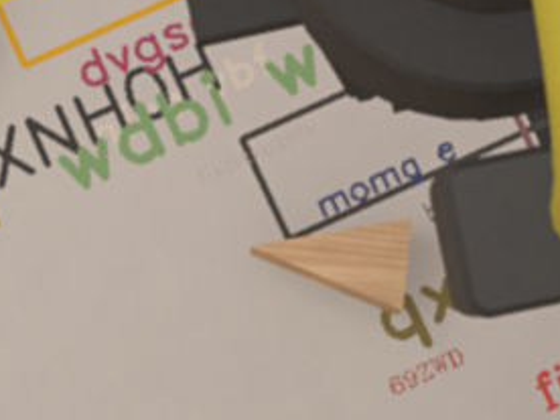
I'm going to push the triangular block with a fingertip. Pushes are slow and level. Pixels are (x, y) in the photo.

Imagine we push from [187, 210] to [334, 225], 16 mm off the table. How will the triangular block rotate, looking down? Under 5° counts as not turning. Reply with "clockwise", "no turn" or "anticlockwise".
no turn
